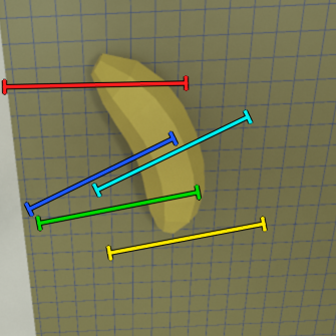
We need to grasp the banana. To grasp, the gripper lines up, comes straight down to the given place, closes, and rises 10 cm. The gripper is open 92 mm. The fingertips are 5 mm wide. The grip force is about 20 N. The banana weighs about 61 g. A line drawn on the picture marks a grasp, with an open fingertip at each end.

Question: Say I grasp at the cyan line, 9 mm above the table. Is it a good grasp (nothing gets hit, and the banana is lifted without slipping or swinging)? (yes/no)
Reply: yes
